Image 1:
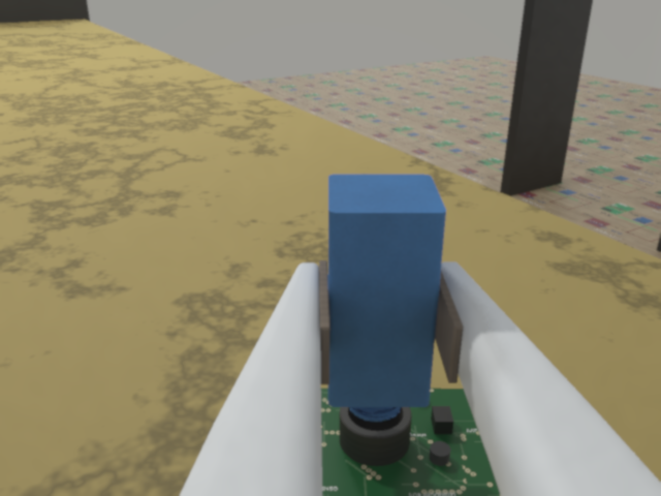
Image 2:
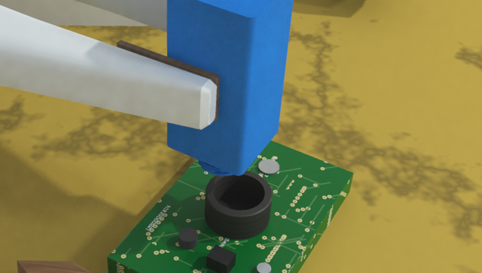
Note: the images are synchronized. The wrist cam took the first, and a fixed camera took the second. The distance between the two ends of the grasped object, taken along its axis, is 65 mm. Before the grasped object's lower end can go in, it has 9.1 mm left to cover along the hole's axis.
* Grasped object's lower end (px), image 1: [374, 404]
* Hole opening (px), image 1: [375, 411]
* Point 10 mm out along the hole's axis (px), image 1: [376, 385]
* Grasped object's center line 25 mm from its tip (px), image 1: [377, 331]
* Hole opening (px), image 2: [239, 191]
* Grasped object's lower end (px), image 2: [222, 160]
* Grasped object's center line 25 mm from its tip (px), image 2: [225, 100]
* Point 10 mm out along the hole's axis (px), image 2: [240, 169]
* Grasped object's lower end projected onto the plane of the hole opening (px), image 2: [220, 181]
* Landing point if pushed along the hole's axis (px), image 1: [373, 428]
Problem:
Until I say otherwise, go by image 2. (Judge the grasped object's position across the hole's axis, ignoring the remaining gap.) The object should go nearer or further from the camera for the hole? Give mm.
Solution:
Nearer, 4 mm.
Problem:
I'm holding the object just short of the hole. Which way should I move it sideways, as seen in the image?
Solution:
Right.
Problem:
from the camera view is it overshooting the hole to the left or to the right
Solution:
to the left
